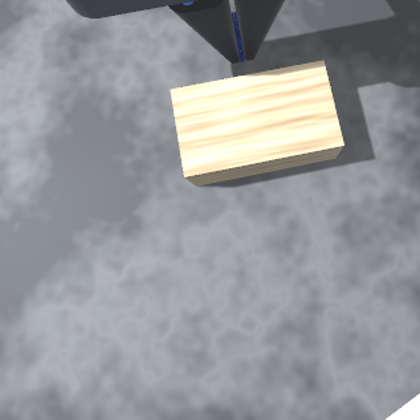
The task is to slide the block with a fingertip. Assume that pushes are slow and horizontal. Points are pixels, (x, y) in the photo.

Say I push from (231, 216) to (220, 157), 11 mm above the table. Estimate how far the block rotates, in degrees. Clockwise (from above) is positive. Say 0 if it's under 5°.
20

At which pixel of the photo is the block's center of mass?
(257, 125)

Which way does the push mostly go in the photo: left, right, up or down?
up
